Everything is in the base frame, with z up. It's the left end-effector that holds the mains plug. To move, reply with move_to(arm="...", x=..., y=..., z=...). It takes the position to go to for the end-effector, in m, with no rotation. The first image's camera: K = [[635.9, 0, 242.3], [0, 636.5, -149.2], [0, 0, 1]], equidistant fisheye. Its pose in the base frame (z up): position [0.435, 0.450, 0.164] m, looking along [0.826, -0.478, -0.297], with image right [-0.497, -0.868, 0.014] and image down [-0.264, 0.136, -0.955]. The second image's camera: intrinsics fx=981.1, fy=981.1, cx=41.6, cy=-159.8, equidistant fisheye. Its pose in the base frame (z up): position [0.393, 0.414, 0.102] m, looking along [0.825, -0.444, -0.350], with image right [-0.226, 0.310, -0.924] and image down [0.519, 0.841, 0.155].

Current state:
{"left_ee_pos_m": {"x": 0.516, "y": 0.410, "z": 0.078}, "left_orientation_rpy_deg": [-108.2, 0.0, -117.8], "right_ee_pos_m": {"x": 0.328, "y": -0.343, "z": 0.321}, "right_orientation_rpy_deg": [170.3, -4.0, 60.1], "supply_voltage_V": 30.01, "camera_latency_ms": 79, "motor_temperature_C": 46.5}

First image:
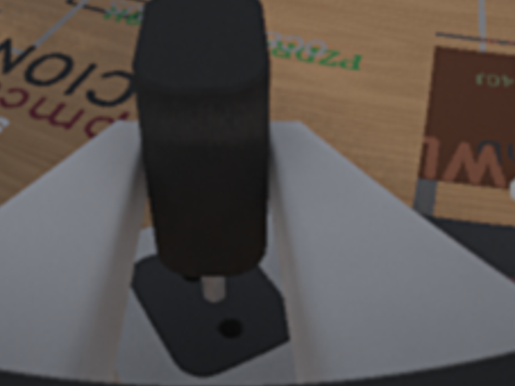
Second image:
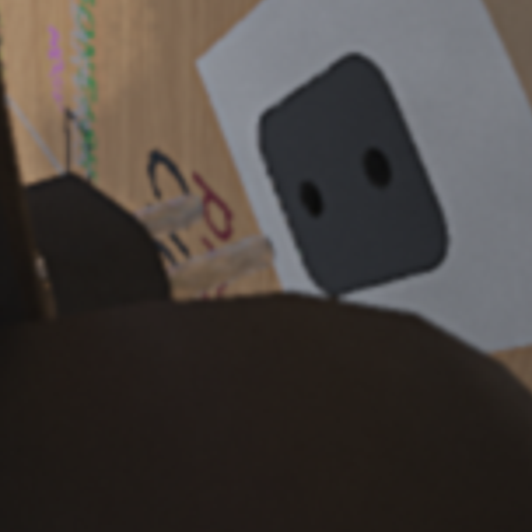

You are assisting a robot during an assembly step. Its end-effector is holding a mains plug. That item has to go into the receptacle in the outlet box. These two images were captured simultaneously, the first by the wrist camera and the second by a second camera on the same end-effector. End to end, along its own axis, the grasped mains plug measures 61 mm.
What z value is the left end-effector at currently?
0.078

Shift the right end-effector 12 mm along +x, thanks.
move_to(arm="right", x=0.340, y=-0.343, z=0.321)
